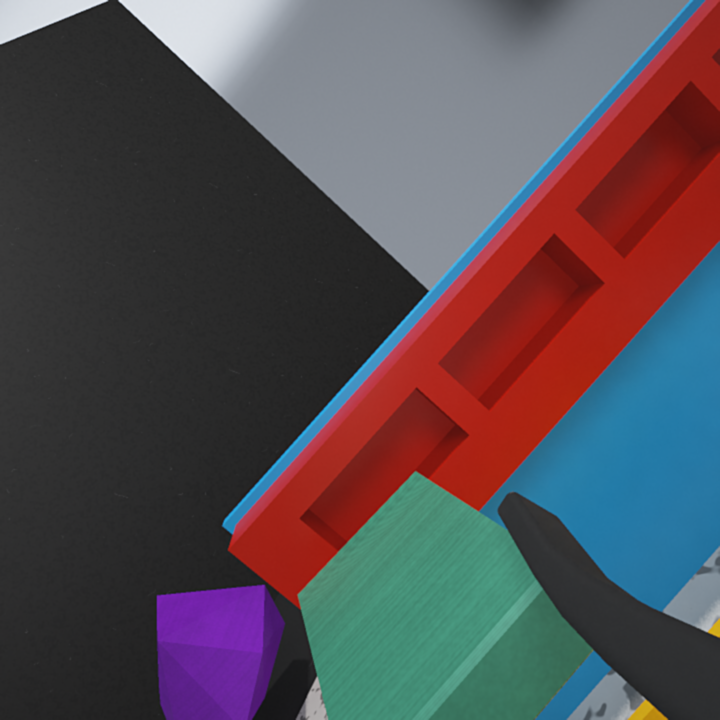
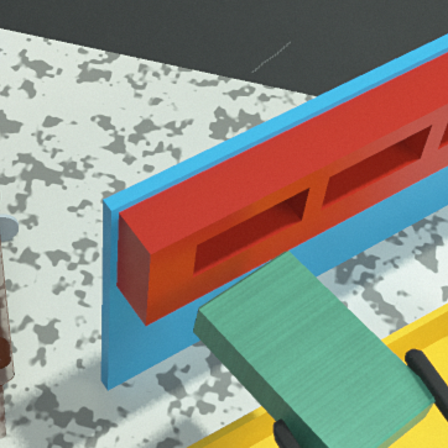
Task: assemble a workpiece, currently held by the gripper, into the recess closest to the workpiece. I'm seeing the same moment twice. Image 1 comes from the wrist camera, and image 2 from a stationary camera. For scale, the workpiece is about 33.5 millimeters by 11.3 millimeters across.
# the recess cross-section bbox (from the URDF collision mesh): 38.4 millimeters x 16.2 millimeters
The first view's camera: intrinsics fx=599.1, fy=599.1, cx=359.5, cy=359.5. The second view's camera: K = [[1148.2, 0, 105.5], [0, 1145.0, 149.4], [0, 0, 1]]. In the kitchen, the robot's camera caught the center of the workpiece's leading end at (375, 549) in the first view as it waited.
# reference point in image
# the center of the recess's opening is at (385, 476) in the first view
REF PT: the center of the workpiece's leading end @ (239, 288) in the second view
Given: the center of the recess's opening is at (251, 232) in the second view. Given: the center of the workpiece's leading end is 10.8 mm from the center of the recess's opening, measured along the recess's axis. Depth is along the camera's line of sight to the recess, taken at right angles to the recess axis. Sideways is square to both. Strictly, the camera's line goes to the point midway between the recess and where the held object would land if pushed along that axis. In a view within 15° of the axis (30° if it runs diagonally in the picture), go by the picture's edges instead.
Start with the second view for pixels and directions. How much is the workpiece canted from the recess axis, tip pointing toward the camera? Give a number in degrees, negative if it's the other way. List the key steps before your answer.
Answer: If it were straight, the workpiece would be seen about 67° from end-on
It's seen about 71° from end-on
Its back end leans 71 - 67 = 4° away from the camera, so its tip points toward the camera
=> 4

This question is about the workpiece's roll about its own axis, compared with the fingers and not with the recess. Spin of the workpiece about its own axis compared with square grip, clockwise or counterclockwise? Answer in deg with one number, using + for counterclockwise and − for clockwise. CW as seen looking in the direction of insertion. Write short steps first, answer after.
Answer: Across its tip, its midline runs from (196, 317) to (280, 261)
Square in the fingers, that would run from (195, 324) to (281, 253)
So it's rolled about 16° clockwise
=> -16

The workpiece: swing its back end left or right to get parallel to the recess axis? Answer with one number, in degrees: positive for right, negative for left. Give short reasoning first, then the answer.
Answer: Tip at (239, 288)
50 mm back along its center line: (370, 423)
If it were straight, that would be at (354, 433)
The difference has a component of 18.5 px right
At about 3.94 px/mm, that's 18.5 / 3.94 = 4.7 mm
Its back end leans asin(4.7 / 50) = 5° that way, so its tip points left
=> -5

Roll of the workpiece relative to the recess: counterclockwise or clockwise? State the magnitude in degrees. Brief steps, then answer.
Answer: Across its tip, its midline runs from (196, 317) to (280, 261)
Matched to the recess, that would run from (195, 319) to (281, 259)
So it's rolled about 4° clockwise
=> clockwise, 4°
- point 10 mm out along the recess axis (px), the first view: (391, 489)
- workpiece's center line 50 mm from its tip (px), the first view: (468, 679)
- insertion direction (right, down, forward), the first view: [-0.10, -0.07, 0.99]
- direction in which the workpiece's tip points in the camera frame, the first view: [-0.20, 0.00, 0.98]
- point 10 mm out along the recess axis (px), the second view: (272, 258)
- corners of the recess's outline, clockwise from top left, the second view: (196, 245), (310, 187), (301, 220), (192, 278)
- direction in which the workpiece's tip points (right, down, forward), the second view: [-0.62, -0.63, 0.47]
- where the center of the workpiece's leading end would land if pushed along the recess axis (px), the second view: (216, 260)
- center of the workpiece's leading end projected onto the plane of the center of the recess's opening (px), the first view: (369, 530)

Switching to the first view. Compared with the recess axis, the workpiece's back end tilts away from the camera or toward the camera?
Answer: toward

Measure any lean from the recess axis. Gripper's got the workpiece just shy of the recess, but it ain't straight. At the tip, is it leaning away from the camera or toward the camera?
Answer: Away

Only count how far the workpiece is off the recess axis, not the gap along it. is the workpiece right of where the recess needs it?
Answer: no
